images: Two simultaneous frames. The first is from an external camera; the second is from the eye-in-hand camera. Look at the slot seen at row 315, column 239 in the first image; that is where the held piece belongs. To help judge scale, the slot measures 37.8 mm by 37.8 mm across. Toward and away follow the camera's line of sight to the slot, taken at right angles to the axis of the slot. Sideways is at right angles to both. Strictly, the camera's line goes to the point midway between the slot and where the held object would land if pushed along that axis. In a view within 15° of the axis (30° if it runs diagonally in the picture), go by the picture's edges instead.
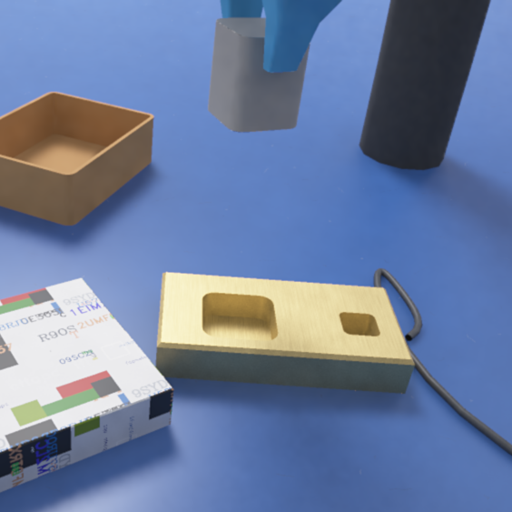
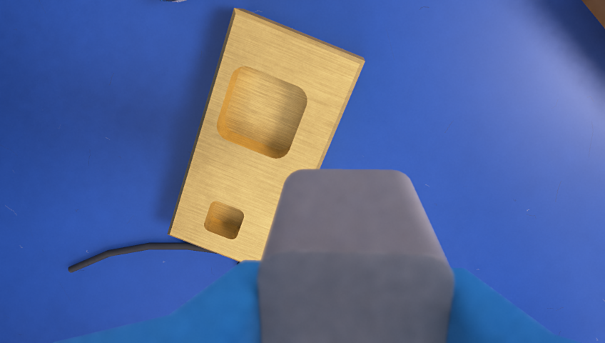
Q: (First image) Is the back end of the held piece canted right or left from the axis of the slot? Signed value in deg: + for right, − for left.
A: 0
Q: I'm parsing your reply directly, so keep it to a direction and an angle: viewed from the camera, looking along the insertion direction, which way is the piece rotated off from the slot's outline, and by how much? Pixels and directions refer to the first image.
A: counterclockwise 22°
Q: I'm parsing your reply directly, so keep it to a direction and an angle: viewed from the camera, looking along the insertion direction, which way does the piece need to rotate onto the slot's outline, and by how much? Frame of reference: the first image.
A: clockwise 22°
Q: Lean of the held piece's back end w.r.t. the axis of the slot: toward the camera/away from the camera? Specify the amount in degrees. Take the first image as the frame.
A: Away, 1°
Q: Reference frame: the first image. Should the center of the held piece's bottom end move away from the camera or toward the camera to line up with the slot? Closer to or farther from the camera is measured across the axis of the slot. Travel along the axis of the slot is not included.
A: Toward
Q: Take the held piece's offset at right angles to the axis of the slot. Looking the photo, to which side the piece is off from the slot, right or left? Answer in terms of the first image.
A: Left
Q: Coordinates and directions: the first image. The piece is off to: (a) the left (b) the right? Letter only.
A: a
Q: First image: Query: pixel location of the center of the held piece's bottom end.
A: [251, 117]
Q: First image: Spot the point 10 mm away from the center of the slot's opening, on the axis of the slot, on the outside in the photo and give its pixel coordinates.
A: [241, 299]
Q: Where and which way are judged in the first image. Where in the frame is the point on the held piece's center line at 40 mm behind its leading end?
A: [262, 33]
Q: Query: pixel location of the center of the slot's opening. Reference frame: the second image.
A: [261, 114]
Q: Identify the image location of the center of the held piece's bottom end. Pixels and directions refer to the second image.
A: [346, 227]
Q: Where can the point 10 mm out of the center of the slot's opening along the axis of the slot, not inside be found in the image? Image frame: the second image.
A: [256, 118]
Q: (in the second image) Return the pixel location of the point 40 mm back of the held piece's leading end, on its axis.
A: [351, 323]
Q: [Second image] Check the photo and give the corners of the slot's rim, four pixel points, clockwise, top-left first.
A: [235, 61], [311, 91], [284, 162], [213, 134]
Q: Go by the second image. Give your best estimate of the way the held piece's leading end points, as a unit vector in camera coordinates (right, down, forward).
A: [0.07, -0.35, 0.93]
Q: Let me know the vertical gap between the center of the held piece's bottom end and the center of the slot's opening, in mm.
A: 88.5 mm
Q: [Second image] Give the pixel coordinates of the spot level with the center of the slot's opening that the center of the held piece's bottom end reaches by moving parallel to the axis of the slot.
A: [346, 142]
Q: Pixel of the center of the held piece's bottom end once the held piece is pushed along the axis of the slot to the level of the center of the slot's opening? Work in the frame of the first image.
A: [231, 268]
